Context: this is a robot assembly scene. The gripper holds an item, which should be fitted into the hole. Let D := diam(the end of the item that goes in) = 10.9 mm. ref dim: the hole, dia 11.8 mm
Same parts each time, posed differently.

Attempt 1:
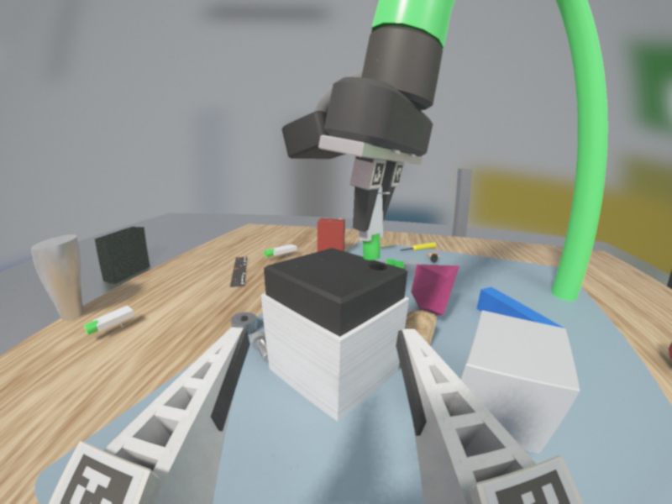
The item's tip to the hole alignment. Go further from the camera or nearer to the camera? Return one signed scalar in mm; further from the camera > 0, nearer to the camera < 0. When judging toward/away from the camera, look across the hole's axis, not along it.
1
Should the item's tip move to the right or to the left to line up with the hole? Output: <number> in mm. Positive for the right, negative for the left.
4
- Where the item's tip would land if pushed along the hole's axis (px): (371, 267)

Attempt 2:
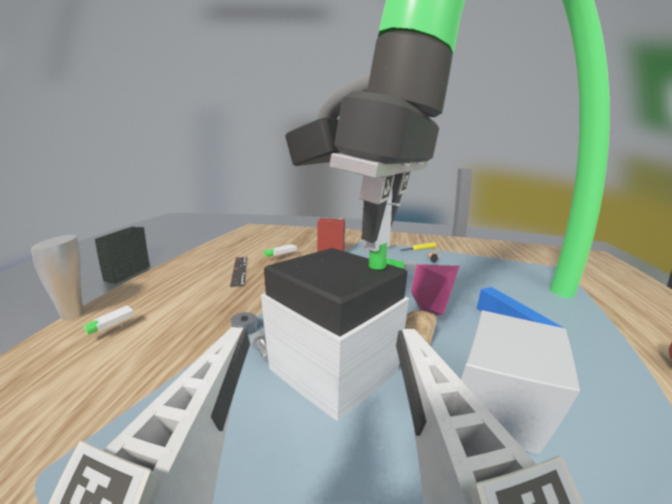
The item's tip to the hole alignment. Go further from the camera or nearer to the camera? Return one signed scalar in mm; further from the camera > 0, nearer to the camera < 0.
2
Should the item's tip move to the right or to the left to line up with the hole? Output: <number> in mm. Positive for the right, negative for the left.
1
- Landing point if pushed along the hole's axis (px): (377, 267)

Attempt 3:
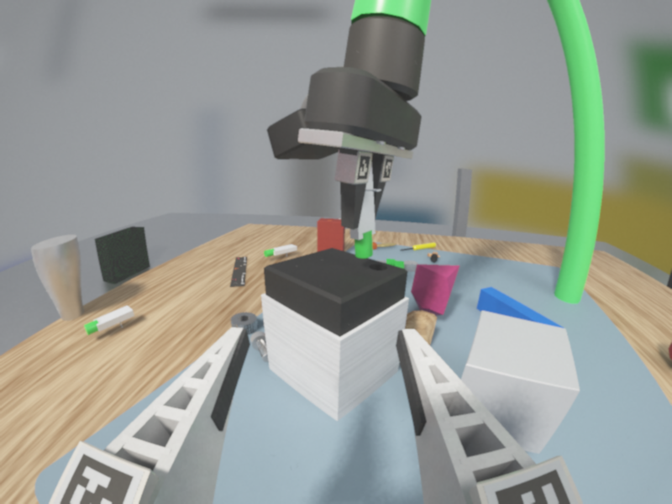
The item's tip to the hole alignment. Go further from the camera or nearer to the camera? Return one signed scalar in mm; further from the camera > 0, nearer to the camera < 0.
5
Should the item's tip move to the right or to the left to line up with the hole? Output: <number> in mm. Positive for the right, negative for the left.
9
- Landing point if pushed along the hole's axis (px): (363, 268)

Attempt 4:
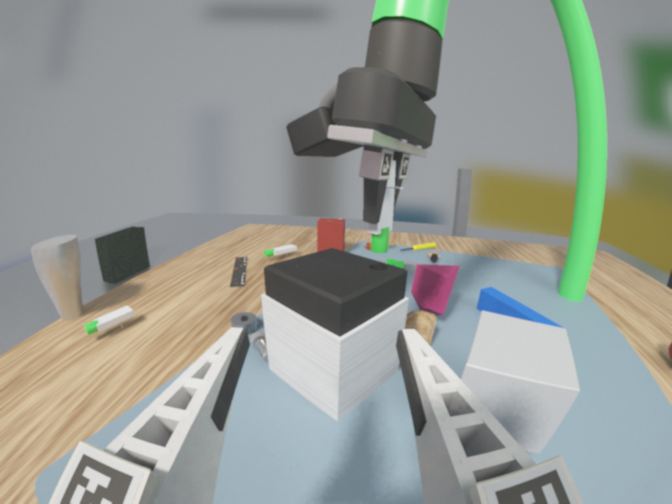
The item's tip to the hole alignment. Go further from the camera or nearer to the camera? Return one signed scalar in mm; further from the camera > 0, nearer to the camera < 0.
0
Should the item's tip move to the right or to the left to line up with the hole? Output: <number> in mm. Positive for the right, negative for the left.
0
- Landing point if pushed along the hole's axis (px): (378, 267)

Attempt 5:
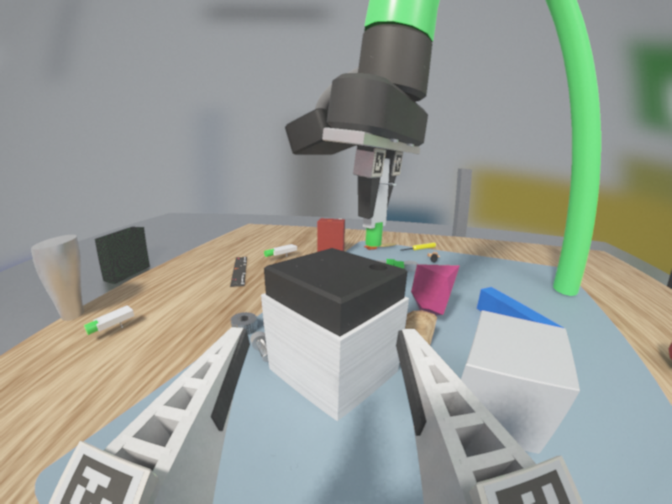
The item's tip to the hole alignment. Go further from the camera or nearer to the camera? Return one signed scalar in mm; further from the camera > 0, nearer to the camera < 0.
-9
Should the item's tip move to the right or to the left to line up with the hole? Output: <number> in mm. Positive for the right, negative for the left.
4
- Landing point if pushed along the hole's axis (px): (372, 262)

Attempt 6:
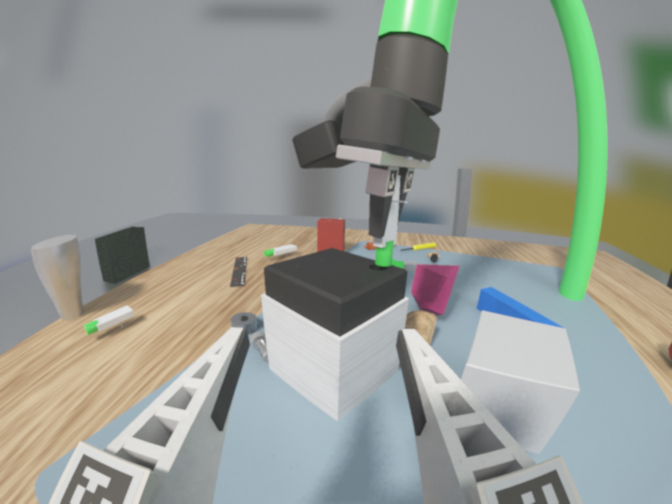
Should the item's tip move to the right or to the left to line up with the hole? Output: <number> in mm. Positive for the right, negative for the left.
-3
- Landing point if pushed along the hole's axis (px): (383, 267)

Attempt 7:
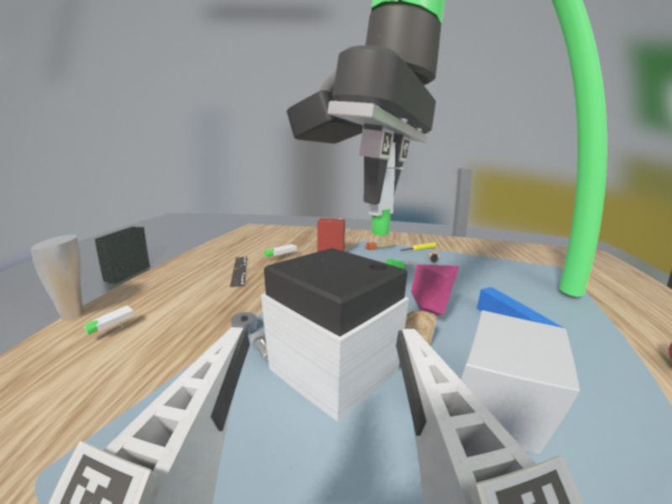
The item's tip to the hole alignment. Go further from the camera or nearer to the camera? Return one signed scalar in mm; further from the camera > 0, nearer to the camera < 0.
0
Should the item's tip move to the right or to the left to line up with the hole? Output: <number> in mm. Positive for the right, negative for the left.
0
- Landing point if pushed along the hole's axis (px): (378, 267)

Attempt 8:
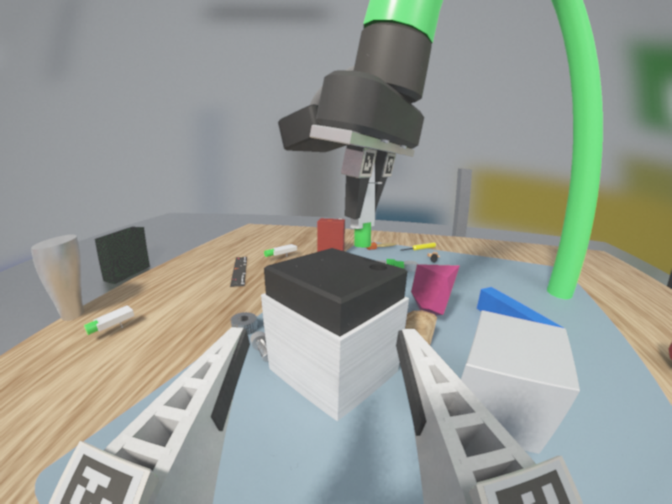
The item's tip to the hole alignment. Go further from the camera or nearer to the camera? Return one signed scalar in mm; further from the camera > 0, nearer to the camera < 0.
-6
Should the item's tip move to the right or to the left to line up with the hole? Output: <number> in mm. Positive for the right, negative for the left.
11
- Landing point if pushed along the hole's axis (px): (361, 263)
